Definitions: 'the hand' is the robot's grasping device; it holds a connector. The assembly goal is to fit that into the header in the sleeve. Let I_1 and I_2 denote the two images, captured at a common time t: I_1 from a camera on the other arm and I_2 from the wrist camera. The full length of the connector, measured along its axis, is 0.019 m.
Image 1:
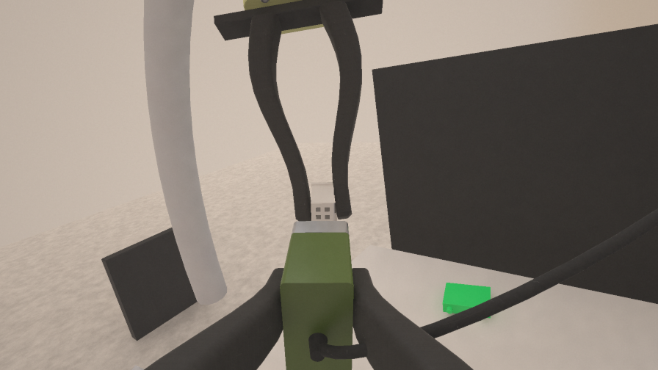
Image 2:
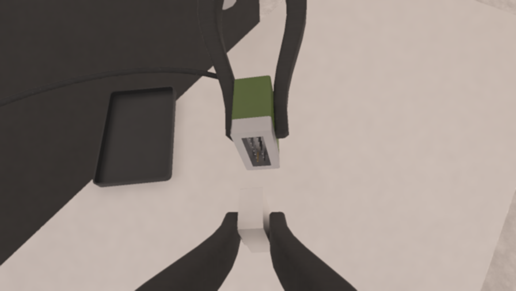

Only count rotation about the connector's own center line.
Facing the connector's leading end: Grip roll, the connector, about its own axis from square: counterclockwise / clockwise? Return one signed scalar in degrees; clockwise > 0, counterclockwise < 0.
8
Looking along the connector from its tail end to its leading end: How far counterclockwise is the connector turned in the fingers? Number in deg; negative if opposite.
8
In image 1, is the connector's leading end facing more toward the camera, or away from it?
toward
